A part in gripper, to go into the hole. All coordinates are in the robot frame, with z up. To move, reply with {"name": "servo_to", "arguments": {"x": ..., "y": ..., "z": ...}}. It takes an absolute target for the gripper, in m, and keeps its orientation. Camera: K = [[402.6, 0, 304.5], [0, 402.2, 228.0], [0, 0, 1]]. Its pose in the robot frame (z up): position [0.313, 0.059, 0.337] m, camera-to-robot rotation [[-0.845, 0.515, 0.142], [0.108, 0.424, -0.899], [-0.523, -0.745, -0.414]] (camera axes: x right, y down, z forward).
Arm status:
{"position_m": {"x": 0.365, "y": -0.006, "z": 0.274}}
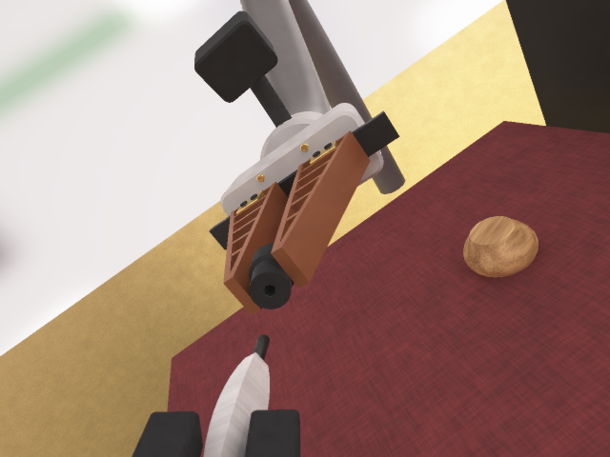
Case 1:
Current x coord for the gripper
0.365 m

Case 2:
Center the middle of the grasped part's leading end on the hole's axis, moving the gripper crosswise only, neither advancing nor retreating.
{"name": "servo_to", "arguments": {"x": 0.362, "y": -0.006, "z": 0.278}}
